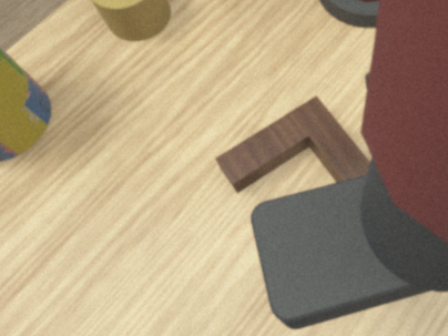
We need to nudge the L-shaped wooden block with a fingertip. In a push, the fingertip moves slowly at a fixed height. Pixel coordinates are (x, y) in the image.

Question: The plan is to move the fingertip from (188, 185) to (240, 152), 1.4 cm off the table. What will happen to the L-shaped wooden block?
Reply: It slides, and turns clockwise by about 10° (seen from above).
